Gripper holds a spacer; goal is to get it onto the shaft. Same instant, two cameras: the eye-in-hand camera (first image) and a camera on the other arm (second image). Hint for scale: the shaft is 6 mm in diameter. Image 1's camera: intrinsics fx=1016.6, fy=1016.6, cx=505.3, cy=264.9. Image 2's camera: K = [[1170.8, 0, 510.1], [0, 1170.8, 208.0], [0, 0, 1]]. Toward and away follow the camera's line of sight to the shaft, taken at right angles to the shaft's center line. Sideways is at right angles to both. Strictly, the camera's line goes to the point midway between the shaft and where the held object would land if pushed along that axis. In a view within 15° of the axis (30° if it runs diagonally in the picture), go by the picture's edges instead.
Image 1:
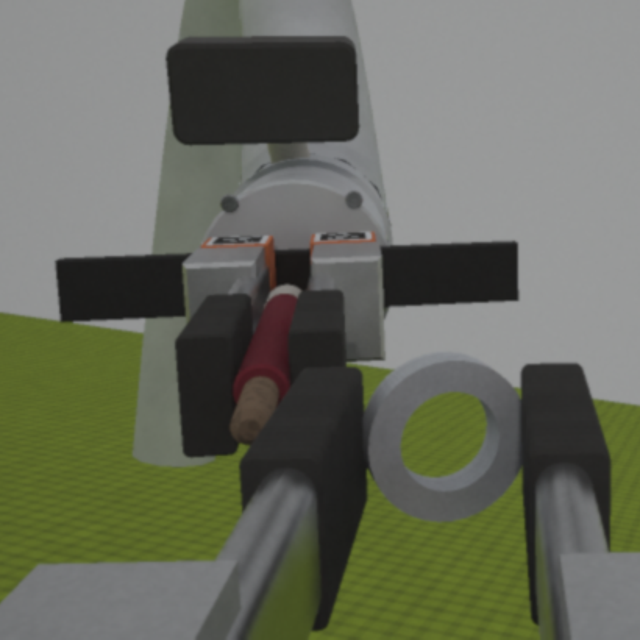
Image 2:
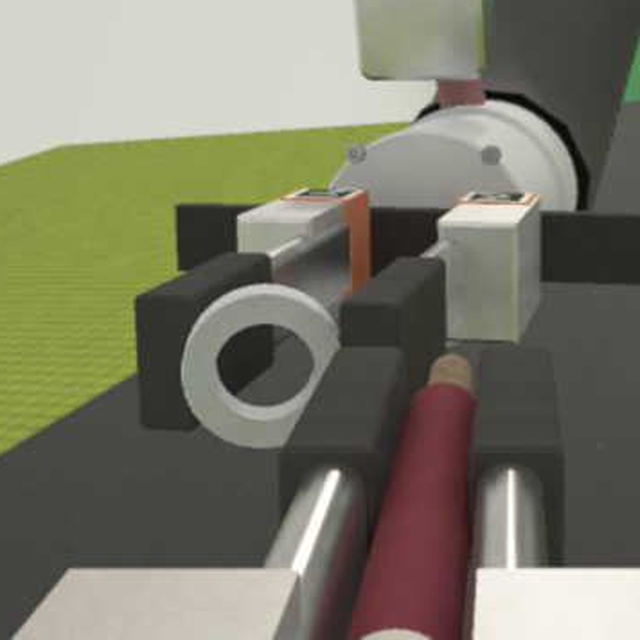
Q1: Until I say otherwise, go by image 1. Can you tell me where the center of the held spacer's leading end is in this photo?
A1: [439, 429]

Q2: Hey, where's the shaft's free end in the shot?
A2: [249, 429]

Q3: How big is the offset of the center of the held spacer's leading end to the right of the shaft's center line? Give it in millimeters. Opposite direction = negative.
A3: 28.5

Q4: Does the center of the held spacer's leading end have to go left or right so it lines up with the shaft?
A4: left

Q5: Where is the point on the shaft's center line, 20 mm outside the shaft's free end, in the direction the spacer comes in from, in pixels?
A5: [235, 478]

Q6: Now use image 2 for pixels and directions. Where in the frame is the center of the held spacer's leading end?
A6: [265, 372]

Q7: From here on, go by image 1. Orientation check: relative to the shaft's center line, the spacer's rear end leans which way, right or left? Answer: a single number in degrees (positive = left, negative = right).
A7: -11

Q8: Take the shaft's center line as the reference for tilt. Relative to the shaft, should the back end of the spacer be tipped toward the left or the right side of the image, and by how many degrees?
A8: Toward the left side, 11 degrees

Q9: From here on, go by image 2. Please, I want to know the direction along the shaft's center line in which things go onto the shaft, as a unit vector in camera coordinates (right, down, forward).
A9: [0.00, 0.15, -0.99]

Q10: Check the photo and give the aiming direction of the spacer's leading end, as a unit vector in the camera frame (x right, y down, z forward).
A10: [0.19, 0.15, -0.97]

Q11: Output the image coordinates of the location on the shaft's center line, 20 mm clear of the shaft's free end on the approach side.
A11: [457, 336]

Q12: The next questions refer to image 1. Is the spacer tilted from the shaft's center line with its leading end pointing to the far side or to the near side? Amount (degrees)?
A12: 1° to the far side

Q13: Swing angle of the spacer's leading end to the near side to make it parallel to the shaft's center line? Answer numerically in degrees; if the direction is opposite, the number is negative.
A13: 1

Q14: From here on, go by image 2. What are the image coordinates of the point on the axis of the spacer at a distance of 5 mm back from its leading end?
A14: [265, 362]

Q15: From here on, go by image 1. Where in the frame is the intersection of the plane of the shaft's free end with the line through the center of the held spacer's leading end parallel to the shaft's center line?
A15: [438, 423]

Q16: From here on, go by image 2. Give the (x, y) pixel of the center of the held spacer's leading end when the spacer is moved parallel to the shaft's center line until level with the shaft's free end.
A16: [260, 377]

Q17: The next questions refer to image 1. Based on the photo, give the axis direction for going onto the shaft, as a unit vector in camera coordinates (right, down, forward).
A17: [-0.15, -0.16, 0.98]

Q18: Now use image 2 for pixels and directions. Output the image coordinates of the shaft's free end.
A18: [451, 371]

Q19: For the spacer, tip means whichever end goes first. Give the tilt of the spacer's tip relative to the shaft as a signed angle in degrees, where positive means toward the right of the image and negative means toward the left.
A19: +10°

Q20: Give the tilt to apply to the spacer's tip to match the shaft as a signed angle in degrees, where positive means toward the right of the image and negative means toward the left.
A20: -10°
